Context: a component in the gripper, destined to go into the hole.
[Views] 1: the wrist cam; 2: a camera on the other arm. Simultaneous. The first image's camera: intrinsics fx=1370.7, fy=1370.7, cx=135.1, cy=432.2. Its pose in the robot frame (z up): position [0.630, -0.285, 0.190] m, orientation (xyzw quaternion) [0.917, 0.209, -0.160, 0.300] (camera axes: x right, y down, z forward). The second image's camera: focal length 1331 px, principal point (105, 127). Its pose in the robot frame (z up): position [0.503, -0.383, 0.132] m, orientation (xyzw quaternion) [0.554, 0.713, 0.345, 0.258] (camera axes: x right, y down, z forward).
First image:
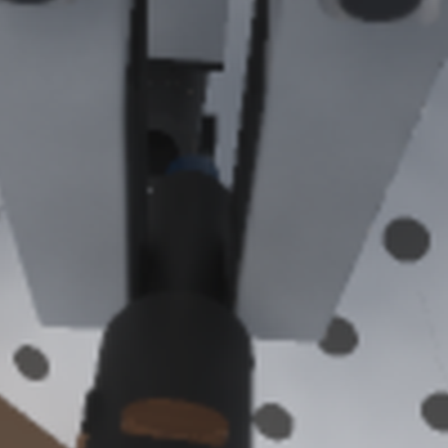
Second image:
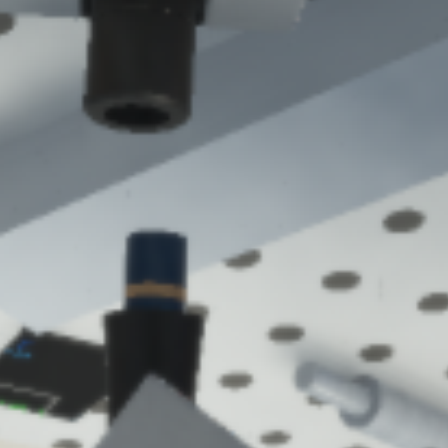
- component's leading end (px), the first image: (193, 178)
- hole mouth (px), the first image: (152, 153)
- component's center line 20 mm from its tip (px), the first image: (184, 275)
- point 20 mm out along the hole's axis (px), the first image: (133, 244)
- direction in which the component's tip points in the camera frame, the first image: [0.08, -0.60, 0.80]
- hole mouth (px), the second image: (136, 116)
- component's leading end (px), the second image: (156, 237)
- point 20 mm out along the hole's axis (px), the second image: (121, 336)
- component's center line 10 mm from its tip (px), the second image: (153, 347)
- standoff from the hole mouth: 9.8 mm
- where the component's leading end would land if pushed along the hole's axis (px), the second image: (162, 136)
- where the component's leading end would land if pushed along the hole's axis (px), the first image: (199, 136)
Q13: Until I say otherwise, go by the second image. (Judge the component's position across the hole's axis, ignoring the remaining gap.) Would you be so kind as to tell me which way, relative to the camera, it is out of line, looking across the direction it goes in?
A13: Away from the camera
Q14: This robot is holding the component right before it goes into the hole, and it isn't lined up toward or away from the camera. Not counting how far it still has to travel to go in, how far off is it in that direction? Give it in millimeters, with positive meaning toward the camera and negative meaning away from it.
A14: -5.1 mm
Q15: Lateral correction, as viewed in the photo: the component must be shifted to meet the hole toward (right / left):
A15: Left
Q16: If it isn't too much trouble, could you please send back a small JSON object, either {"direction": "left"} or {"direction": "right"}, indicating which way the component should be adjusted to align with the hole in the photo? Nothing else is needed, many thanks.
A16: {"direction": "left"}
